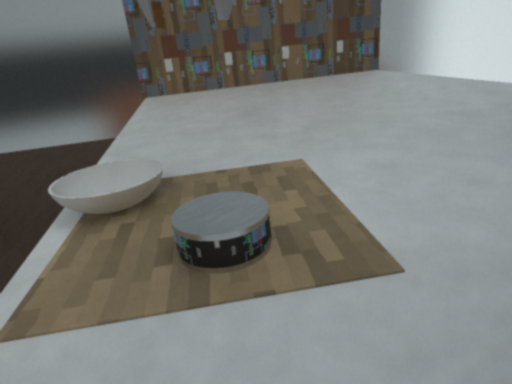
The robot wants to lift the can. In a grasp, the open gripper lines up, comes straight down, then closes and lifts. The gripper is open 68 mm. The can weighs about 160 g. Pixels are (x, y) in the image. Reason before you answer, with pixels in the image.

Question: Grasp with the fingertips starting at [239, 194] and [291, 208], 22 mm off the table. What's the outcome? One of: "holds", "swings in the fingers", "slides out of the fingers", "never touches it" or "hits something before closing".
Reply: Way in: clear.
Between the pads: nothing. They close 6 mm to the side of it.
Answer: never touches it
